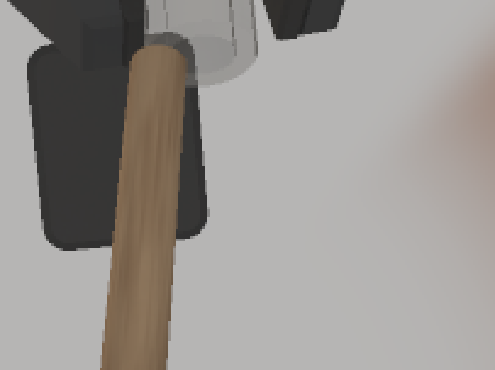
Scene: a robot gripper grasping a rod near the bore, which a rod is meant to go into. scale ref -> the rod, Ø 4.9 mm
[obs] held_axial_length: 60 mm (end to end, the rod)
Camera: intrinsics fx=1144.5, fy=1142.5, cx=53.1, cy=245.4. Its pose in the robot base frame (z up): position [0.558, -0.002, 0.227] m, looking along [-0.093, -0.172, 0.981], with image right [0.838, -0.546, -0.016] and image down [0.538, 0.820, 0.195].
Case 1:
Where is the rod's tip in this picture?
(158, 63)
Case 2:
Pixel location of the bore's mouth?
(201, 55)
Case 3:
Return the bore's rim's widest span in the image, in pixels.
68
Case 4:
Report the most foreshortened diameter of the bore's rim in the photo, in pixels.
39
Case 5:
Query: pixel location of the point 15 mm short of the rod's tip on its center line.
(147, 205)
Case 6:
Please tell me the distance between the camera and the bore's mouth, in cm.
10.3 cm
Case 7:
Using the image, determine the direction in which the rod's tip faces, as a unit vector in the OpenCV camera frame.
[0.11, -0.85, 0.52]
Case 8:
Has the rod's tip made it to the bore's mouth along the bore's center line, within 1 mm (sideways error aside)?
Yes
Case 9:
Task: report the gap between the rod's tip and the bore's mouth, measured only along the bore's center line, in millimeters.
1
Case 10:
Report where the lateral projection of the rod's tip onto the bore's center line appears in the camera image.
(202, 62)
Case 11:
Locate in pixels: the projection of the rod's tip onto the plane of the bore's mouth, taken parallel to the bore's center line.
(158, 57)
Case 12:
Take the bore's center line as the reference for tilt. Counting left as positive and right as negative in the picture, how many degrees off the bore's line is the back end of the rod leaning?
6°
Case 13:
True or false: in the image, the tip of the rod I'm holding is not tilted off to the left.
True
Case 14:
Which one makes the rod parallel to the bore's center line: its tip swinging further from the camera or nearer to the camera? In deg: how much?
7 degrees nearer
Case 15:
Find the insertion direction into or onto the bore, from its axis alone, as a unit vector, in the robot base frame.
[-0.53, -0.81, 0.25]
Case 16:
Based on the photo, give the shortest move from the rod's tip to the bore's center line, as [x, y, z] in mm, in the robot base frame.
[3.1, -2.1, -0.3]
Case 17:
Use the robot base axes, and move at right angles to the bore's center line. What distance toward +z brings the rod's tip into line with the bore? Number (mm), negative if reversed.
0
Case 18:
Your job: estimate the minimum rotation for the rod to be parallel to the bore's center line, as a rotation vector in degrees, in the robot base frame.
[4, -5, -6]
